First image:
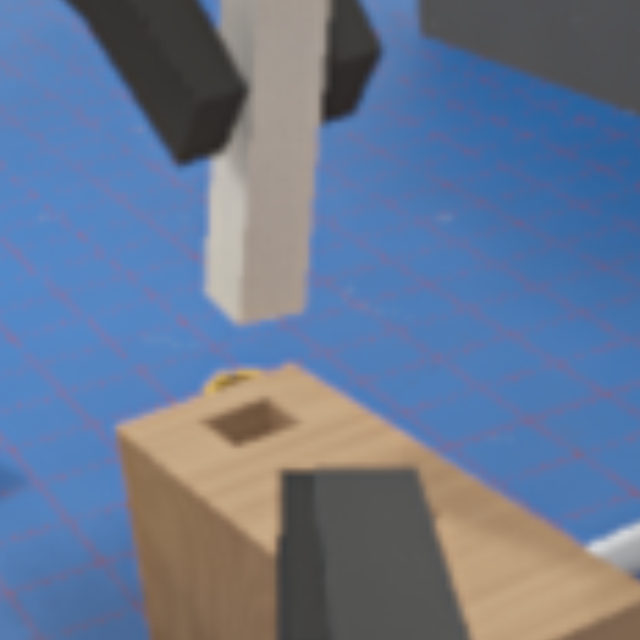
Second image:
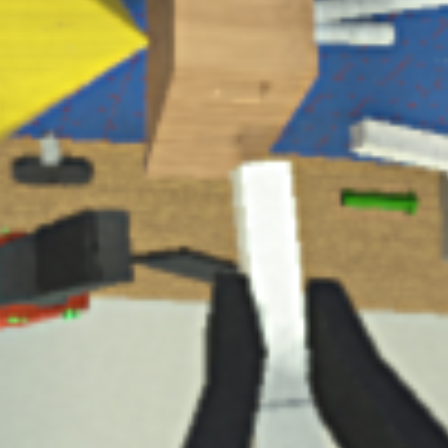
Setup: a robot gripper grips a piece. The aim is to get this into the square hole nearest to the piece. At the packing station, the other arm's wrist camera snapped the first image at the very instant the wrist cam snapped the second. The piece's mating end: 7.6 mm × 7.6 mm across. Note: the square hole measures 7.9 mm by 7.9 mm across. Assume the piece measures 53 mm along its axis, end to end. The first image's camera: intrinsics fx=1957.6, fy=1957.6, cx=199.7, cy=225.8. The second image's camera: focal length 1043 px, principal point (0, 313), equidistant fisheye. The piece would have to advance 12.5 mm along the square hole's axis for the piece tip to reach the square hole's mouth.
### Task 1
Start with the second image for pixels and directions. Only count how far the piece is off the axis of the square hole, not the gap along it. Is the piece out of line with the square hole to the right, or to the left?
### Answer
right
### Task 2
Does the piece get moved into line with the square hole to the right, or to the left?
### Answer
left
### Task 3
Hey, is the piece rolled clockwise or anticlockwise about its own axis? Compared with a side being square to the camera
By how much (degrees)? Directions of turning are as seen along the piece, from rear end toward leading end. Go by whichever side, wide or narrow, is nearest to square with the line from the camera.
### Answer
Unclear from this view: somewhere between 25° clockwise and 19° anticlockwise. I'd look again from closer, or from another side.
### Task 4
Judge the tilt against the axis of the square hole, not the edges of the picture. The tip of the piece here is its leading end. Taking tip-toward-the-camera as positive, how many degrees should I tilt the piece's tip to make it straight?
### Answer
-10 degrees
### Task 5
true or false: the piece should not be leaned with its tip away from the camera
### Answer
false
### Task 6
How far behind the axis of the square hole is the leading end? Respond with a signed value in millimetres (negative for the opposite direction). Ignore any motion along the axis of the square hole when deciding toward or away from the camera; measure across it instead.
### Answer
0
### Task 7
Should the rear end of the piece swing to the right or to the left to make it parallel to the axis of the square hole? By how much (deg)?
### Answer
left, 5°
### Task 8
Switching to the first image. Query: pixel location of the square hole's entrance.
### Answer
(251, 421)
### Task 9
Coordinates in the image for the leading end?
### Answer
(254, 304)
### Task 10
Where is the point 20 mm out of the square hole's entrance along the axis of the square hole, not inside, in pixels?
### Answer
(227, 244)
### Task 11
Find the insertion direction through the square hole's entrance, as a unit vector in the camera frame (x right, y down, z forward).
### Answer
[0.13, 0.93, 0.35]
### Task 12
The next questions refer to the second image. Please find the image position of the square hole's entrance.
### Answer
(241, 91)
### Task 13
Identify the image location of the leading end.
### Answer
(259, 165)
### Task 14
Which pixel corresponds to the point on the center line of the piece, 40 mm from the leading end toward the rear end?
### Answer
(280, 421)
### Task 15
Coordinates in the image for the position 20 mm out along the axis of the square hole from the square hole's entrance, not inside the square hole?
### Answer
(243, 212)
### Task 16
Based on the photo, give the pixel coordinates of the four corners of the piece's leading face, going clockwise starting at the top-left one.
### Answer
(230, 170), (240, 163), (288, 160), (276, 167)
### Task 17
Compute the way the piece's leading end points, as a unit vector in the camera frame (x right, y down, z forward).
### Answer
[-0.09, -1.00, 0.00]
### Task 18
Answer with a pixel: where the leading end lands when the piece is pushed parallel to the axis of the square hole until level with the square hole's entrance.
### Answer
(257, 90)
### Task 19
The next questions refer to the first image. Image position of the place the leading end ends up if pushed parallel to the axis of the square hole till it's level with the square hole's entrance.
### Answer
(268, 412)
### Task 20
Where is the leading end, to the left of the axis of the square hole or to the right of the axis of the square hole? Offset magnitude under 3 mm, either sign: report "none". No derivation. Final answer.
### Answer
none
